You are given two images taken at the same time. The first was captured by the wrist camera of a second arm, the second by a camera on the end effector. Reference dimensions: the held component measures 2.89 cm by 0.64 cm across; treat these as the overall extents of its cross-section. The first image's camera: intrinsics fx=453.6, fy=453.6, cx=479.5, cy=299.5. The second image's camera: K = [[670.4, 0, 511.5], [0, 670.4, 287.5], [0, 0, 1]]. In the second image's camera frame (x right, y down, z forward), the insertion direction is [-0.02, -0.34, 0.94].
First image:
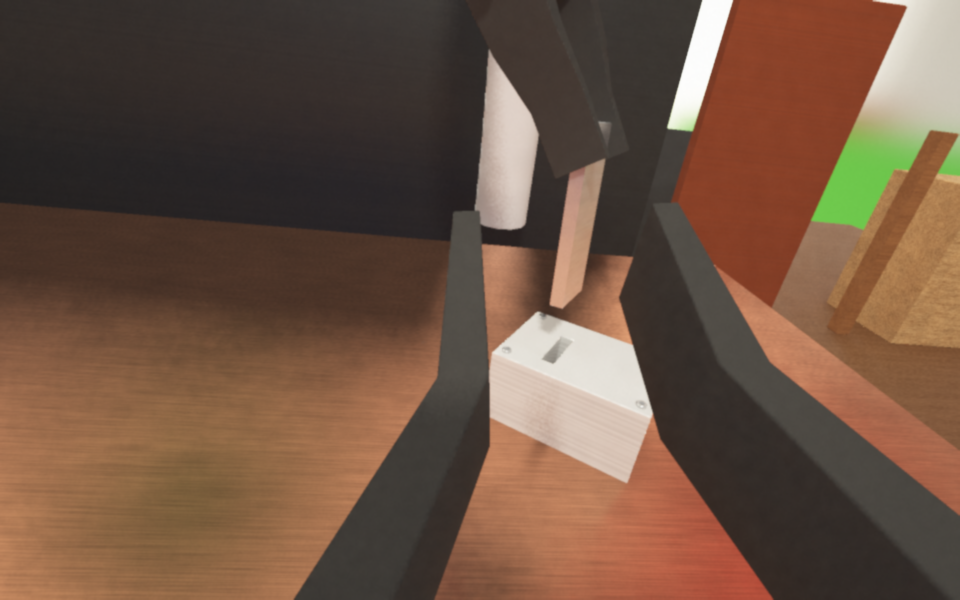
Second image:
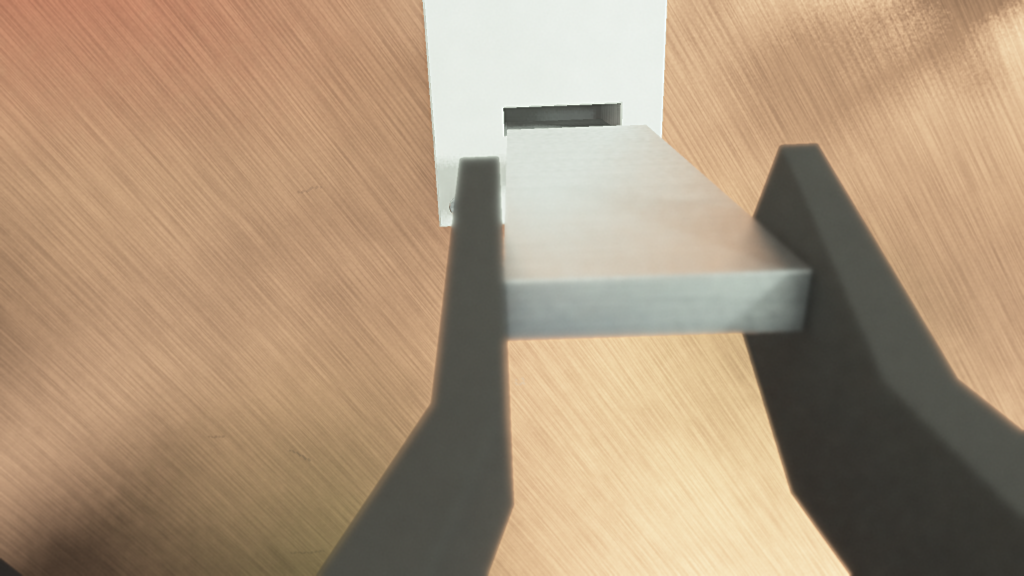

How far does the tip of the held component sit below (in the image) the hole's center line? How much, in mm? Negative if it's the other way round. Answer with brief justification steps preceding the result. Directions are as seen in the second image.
Tip at (576, 142), hole at (562, 119)
Gap along the axis ≈ 30.6 mm
Pushed straight in, it lands at (562, 126)
Its miss has a component of 6.1 px toward the bottom of the picture
Scale that way ≈ 4.06 px/mm
Offset = 6.1 / 4.06 = 1.5 mm
=> 1.5

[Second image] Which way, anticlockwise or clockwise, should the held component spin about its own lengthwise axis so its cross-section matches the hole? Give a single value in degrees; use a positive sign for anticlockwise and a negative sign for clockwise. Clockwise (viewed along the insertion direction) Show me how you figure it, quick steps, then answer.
Across its tip, its midline runs from (507, 144) to (645, 139)
Matched to the hole, that would run from (507, 144) to (645, 139)
So it's rolled about 0°
=> 0

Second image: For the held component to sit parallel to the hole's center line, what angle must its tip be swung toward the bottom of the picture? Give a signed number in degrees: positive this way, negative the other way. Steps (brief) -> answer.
Tip at (576, 142)
50 mm back along its center line: (608, 209)
If it were straight, that would be at (617, 190)
The difference has a component of 18.7 px toward the bottom of the picture
At about 7.03 px/mm, that's 18.7 / 7.03 = 2.7 mm
Its back end leans asin(2.7 / 50) = 3° that way, so its tip points toward the top of the picture
=> 3

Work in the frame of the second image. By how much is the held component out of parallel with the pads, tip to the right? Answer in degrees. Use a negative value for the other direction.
1
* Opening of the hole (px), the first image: (557, 349)
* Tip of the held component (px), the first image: (566, 297)
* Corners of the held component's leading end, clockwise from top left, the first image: (549, 305), (570, 287), (581, 290), (562, 308)
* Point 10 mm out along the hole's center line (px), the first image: (561, 333)
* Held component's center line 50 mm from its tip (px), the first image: (582, 198)
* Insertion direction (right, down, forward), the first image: [-0.11, 0.89, 0.45]
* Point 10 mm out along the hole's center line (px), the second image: (566, 124)
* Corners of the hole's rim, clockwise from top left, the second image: (503, 107), (621, 103), (620, 131), (504, 136)
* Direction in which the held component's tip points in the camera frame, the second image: [0.00, -0.39, 0.92]
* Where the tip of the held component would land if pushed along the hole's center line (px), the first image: (555, 348)
